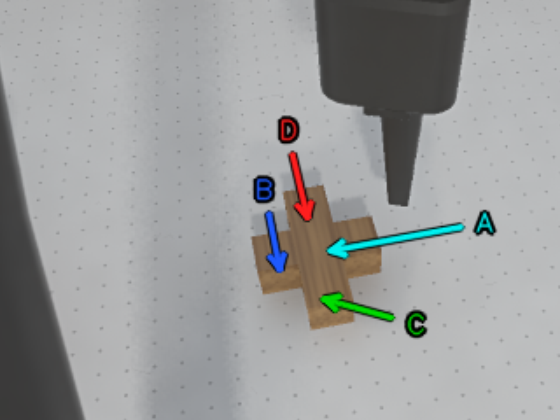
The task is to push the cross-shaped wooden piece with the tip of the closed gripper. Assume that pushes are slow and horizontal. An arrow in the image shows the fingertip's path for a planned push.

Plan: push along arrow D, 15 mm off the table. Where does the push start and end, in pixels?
From [292, 154] to [307, 217]

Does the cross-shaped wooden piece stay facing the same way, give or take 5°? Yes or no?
Yes
